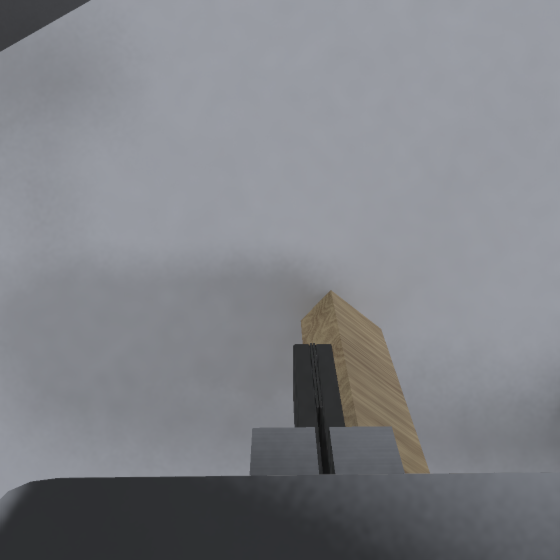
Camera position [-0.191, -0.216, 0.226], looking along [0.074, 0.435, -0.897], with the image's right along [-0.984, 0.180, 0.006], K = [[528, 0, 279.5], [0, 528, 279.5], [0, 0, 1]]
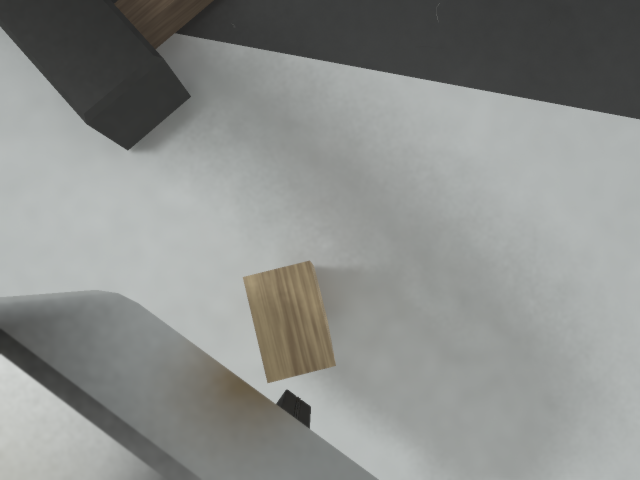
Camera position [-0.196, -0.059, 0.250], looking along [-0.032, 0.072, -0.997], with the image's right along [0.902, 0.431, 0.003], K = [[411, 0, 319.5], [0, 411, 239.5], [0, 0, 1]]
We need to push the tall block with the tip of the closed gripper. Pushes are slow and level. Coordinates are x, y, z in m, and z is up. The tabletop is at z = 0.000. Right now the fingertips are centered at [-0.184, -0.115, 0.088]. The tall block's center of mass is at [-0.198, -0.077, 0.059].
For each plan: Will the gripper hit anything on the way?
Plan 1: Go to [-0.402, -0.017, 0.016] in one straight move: Yes.
